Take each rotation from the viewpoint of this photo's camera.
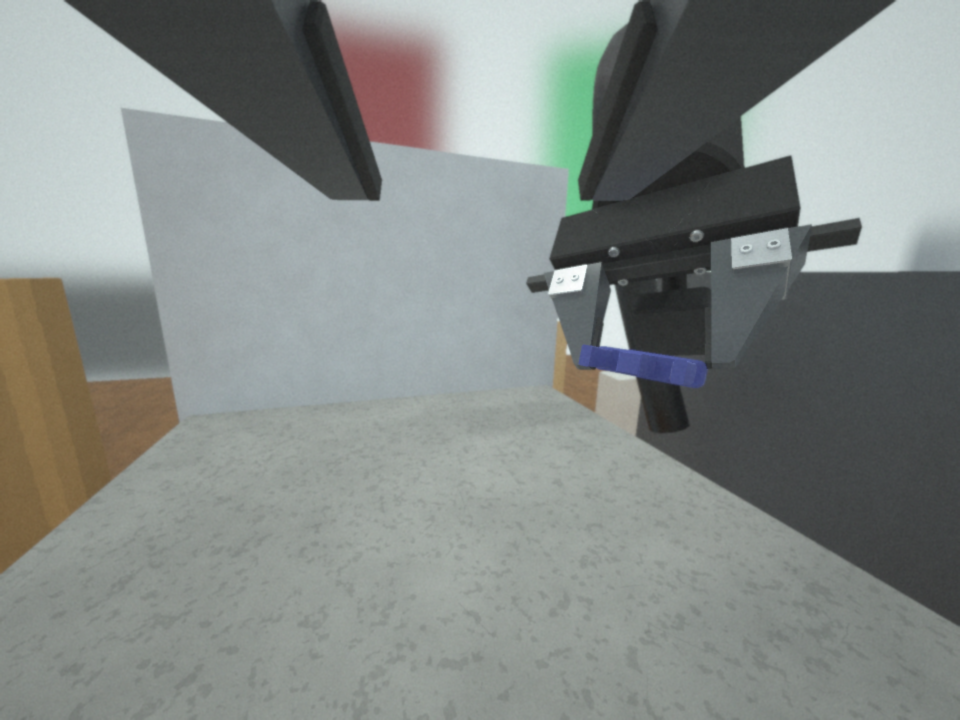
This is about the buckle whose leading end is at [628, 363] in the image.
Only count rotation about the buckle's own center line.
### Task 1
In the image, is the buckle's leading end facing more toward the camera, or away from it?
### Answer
Toward

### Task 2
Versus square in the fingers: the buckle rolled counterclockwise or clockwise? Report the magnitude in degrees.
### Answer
Clockwise, 12°

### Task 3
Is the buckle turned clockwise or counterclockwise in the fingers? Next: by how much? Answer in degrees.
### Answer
Clockwise, 12°
